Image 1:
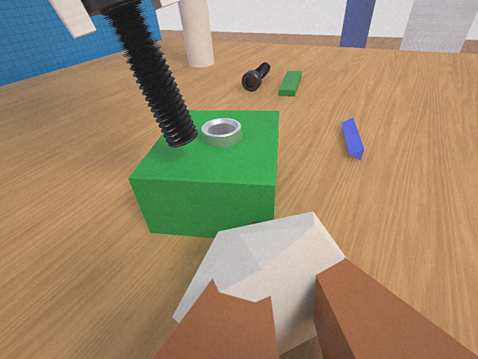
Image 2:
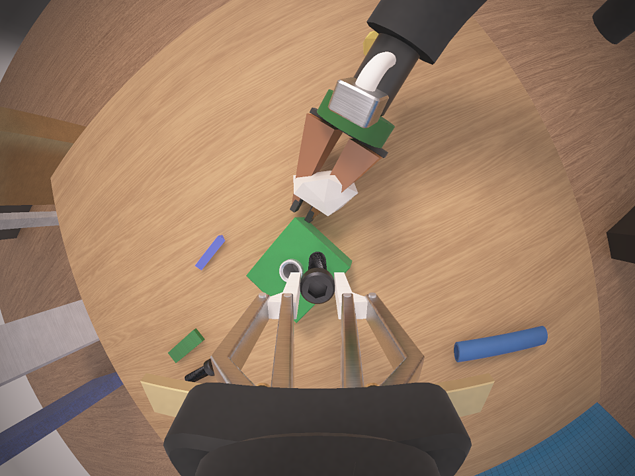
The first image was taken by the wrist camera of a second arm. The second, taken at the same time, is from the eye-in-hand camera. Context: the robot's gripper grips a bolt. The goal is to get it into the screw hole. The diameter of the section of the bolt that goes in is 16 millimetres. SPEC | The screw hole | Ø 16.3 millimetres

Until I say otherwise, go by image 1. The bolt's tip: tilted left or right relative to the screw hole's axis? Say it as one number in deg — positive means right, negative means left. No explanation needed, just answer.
13

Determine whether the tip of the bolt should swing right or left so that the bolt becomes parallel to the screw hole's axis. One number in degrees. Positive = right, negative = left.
-13

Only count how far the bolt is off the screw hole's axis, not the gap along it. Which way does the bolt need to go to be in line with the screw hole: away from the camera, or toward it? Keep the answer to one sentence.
It needs to go away from the camera.

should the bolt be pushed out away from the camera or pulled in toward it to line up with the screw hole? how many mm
pushed out away from the camera, 24.4 mm

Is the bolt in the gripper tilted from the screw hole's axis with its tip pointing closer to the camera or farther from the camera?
Closer

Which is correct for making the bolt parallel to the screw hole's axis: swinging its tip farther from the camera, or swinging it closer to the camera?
Farther

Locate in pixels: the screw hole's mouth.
(220, 126)

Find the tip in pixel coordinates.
(183, 139)

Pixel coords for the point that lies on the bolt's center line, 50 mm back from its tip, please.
(129, 24)

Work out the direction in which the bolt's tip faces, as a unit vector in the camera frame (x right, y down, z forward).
[0.29, 0.78, 0.56]

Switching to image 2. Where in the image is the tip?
(317, 259)

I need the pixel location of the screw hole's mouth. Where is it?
(290, 271)

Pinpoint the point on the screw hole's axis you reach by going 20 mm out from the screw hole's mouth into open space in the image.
(284, 276)

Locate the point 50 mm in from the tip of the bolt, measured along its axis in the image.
(317, 280)

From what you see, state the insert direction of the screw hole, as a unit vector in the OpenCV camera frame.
[0.17, -0.08, 0.98]

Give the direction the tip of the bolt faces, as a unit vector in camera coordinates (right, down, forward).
[0.00, -0.24, 0.97]

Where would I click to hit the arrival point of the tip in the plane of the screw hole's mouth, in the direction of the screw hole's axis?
(318, 258)

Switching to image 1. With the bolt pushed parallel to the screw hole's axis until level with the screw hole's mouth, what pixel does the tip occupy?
(186, 153)

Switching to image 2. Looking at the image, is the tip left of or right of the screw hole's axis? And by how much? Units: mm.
Right, 28.4 mm

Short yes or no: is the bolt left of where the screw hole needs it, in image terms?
No

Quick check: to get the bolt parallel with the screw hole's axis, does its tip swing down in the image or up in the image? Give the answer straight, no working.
Down

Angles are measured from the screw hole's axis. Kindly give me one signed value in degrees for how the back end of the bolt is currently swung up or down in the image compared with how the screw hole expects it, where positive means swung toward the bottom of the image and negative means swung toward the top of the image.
+9°
